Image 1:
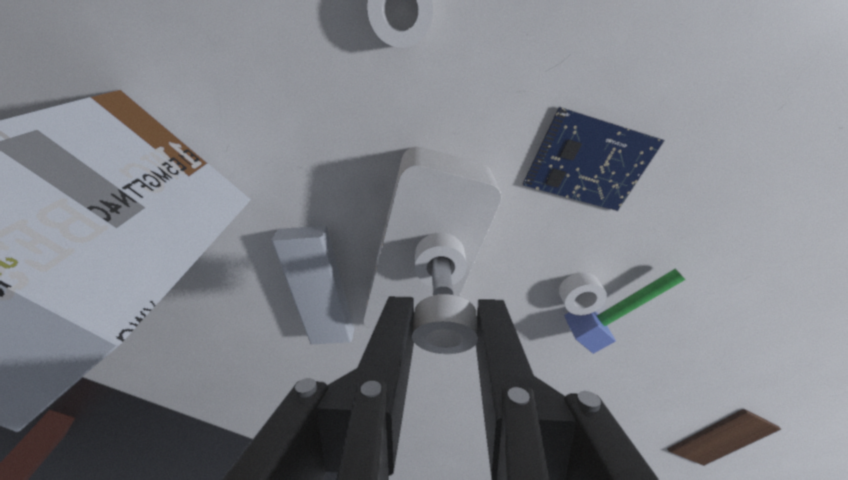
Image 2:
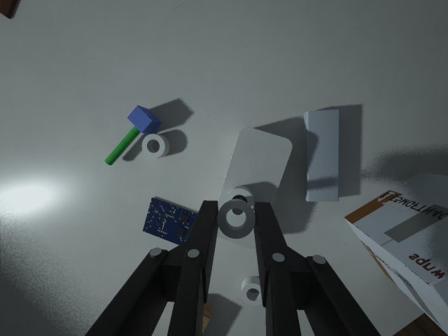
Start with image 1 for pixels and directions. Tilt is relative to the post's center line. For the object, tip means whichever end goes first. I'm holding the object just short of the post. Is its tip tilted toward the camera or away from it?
Toward the camera.

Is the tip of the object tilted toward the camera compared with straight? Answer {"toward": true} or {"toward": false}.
{"toward": true}

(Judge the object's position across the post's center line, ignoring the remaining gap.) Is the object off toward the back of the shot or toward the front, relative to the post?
Toward the front

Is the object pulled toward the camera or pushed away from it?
pulled

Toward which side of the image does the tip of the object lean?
Right

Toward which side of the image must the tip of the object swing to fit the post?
Left
